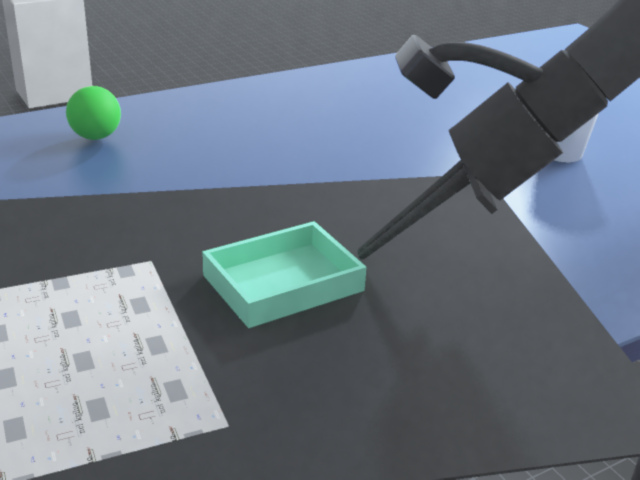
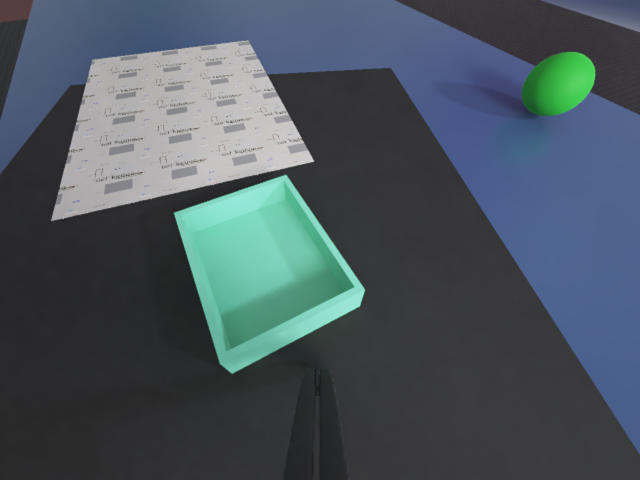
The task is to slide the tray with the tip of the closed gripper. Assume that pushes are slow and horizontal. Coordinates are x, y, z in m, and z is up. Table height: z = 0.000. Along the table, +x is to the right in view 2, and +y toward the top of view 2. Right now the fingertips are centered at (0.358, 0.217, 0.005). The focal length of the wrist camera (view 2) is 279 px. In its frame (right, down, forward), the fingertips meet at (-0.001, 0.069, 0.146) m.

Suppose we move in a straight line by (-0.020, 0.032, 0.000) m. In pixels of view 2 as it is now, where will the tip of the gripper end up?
(284, 313)

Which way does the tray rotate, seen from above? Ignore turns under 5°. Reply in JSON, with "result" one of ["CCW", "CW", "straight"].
{"result": "straight"}

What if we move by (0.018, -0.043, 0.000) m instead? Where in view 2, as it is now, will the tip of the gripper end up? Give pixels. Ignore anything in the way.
(358, 479)

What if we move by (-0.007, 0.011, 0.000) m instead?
(304, 349)

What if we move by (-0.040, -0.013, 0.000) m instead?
(237, 401)

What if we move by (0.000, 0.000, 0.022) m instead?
(318, 362)
